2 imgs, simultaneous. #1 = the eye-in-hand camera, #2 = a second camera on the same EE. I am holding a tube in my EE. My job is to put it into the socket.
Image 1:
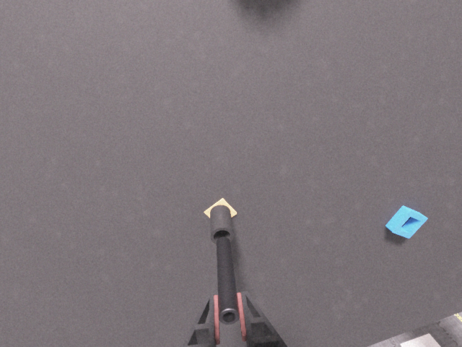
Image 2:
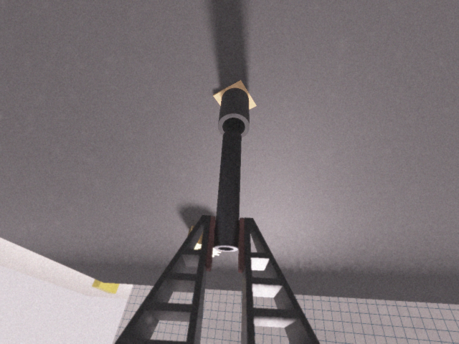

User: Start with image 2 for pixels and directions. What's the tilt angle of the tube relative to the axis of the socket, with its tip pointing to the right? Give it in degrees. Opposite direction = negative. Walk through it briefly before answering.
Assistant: Tip at (232,136)
30 mm back along its center line: (228,200)
If it were straight, that would be at (228,192)
The difference has a component of 0.0 px to the right
At about 2.87 px/mm, that's 0.0 / 2.87 = 0.0 mm
Its rear end leans asin(0.0 / 30) = 0° that way
Final answer: 0

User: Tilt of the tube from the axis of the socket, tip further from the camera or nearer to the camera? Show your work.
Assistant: If it were straight, the tube would be seen about 39° from end-on
It's seen about 49° from end-on
Its rear end leans 49 - 39 = 10° further from the camera, so its tip points nearer to the camera
Final answer: nearer
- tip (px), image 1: (223,242)
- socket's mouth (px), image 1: (222,236)
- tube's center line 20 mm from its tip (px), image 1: (225,267)
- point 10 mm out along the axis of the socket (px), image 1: (223,249)
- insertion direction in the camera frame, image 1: [-0.09, -0.49, 0.87]
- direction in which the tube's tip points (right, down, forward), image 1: [-0.08, -0.32, 0.94]
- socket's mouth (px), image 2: (233,127)
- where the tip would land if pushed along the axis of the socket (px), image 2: (232,128)
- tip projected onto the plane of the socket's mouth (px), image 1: (222,235)
